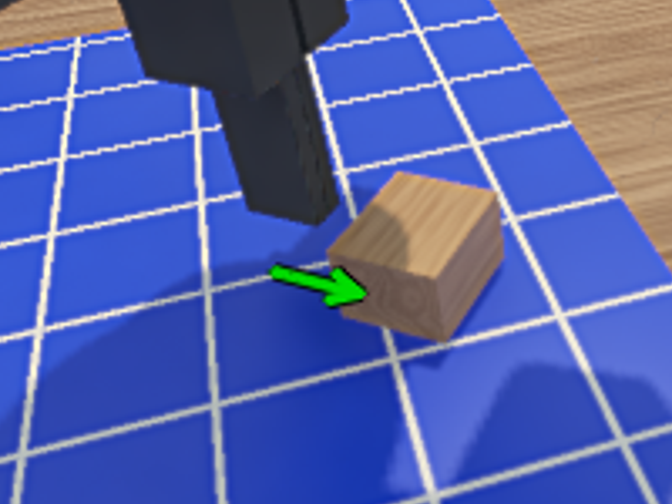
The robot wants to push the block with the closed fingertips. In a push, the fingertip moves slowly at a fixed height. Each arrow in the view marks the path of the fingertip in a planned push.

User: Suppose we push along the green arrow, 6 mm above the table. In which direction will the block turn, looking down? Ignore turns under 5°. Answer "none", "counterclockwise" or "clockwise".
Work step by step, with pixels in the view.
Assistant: The push goes from (275, 272) to (358, 293).
In the view, it goes mostly right.
The center of mass is at (420, 253). Projected to the push's height, it's at (422, 264).
The push's line passes below the center of mass.
Pushing right, below the center of mass, turns it counterclockwise.
Answer: counterclockwise
